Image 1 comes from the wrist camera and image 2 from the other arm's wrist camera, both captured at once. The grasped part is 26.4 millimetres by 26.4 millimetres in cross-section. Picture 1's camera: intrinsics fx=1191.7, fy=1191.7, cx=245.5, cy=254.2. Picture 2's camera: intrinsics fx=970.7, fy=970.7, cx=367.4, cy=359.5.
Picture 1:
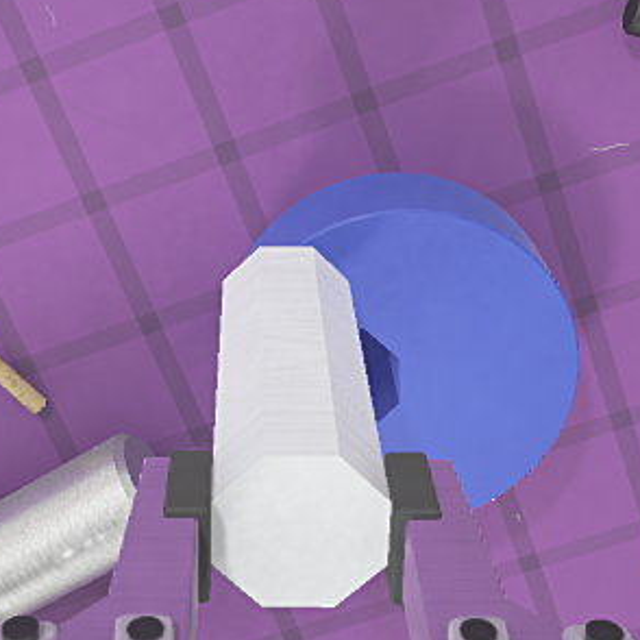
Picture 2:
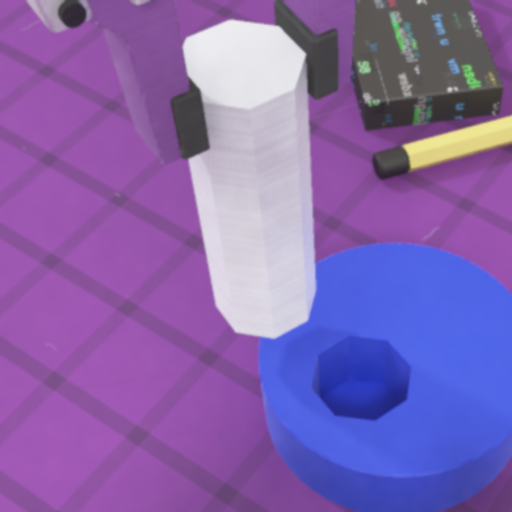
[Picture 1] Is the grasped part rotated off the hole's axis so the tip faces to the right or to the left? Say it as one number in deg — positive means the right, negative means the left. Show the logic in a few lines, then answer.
Tip at (285, 304)
50 mm back along its center line: (292, 420)
If it were straight, that would be at (292, 420)
The difference has a component of 0.0 px to the left
At about 5.73 px/mm, that's 0.0 / 5.73 = 0.0 mm
Its rear end leans asin(0.0 / 50) = 0° that way
Answer: 0
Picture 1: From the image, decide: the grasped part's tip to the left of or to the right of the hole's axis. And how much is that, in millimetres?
10.3 mm left
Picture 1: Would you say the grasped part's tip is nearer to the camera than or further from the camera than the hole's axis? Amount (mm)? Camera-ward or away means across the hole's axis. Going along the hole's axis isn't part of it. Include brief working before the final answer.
Picture 1: tip at (285, 304), hole at (340, 383)
Picture 2: tip at (266, 297), hole at (361, 377)
Let g be the gap along the axis, d the offset away from picture 1's camera, and s the offset to the right in picture 1
s ≈ -10.3 mm
In picture 1 it looks -18.2 mm out along the axis: 0.47 g + 0.88 d + 0.03 s = -18.2
In picture 2 it looks 21.9 mm out along the axis: 0.53 g - 0.62 d + 0.58 s = 21.9
Solving: g = 17.7 mm, d = -29.8 mm
Answer: 29.8 mm nearer
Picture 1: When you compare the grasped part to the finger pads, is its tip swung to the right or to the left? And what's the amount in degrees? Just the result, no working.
0 degrees
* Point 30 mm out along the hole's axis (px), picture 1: (350, 449)
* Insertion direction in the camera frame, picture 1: [0.01, -0.37, 0.93]
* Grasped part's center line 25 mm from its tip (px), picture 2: (259, 241)
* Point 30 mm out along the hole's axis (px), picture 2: (363, 317)
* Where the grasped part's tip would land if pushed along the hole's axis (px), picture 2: (270, 333)
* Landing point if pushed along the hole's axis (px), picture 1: (283, 272)
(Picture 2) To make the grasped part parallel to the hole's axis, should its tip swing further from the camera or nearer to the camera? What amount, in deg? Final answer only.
0 degrees
